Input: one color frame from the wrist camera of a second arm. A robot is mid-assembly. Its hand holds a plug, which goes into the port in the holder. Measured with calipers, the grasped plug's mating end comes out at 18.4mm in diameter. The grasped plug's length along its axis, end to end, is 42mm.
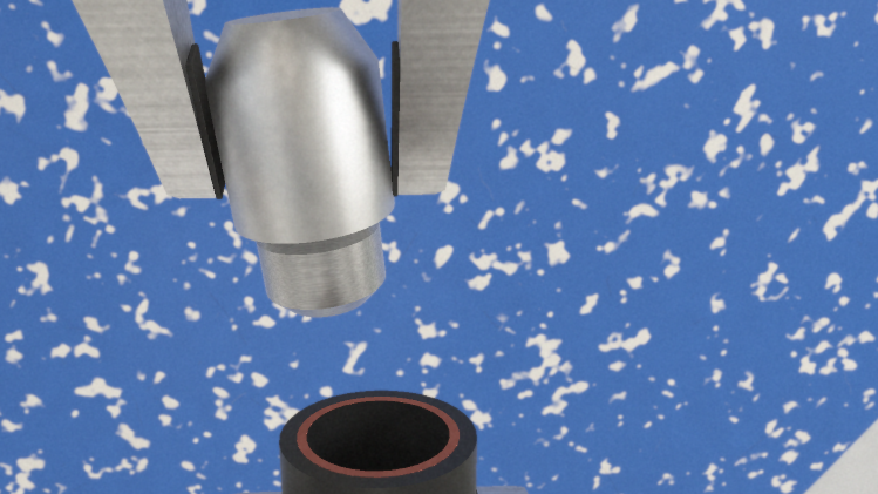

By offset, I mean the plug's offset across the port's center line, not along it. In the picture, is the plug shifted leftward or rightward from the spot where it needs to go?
It's shifted leftward.
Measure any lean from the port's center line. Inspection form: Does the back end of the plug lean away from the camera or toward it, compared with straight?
The back end leans 9° toward the camera.
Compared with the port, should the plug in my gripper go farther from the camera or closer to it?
It should go closer to the camera.
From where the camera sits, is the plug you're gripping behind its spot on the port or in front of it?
Behind
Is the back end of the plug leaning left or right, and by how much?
Left, 6°
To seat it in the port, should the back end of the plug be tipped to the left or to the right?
right
